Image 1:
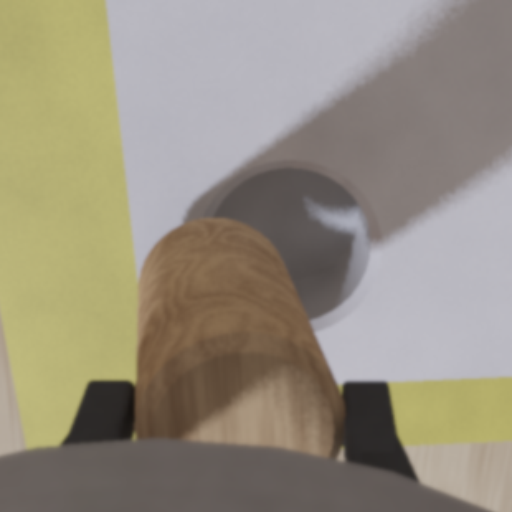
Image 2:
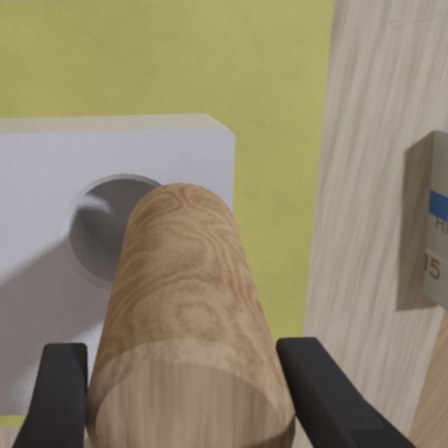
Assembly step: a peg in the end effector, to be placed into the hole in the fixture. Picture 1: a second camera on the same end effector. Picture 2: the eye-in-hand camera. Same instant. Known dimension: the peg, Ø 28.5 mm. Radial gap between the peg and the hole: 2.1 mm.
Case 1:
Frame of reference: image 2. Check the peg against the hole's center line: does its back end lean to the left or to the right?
Left
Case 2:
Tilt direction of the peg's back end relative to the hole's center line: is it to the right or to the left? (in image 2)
Left
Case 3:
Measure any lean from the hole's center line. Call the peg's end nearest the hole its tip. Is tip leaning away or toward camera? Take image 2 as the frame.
toward
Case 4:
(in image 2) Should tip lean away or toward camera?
away
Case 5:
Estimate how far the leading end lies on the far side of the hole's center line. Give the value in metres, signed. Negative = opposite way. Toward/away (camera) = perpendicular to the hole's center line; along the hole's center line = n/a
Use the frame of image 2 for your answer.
-0.0025
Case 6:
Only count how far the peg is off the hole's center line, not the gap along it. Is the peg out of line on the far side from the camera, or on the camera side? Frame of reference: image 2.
On the camera side, 2.5 mm.
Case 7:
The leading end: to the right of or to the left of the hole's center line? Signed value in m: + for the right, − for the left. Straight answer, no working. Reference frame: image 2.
0.0154
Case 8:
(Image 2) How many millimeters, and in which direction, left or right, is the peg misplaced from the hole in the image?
15.4 mm, right
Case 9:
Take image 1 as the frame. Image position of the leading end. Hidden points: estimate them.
[213, 287]
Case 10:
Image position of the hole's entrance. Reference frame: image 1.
[289, 252]
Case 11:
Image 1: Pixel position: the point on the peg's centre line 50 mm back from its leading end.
[236, 399]
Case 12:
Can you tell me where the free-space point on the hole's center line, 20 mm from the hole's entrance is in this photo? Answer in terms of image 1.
[294, 291]
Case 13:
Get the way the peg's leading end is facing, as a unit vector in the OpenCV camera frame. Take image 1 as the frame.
[-0.17, -0.41, 0.89]
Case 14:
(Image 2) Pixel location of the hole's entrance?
[124, 235]
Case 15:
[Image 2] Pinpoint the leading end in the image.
[180, 230]
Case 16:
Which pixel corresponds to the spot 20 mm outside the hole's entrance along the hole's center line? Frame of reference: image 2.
[124, 268]
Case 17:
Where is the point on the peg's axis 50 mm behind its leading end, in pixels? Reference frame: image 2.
[185, 370]
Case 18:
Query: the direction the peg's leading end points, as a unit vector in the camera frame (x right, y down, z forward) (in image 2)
[0.10, -0.32, 0.94]
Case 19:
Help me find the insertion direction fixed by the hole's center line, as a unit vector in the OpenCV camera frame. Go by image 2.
[0.01, -0.26, 0.96]
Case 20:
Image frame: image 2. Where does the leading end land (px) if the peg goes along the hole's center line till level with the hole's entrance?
[177, 220]
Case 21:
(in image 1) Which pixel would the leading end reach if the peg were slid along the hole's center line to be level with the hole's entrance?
[214, 274]
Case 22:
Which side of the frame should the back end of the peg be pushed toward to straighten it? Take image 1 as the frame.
Left
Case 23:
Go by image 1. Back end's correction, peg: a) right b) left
b
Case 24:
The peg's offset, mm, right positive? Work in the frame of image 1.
-15.0 mm
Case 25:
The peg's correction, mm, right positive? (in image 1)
15.0 mm
